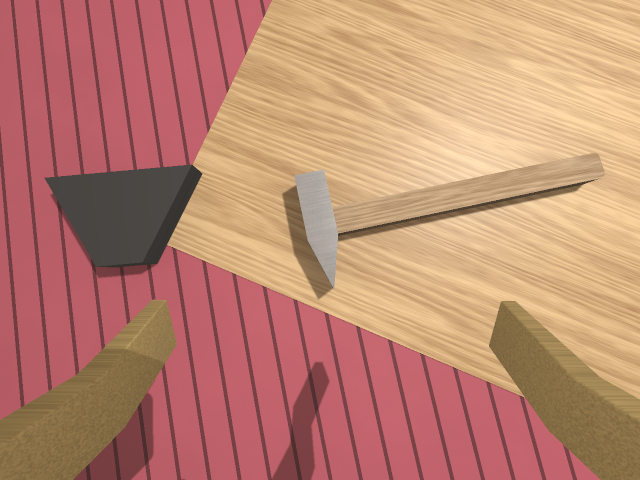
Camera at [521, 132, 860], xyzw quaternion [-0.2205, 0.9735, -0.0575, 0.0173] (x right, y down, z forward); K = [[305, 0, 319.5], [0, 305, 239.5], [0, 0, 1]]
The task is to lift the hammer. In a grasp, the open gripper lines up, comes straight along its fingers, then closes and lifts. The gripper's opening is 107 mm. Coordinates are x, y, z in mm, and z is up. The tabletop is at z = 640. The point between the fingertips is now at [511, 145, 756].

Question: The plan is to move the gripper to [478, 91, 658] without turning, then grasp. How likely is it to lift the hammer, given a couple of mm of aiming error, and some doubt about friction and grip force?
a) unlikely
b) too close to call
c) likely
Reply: a
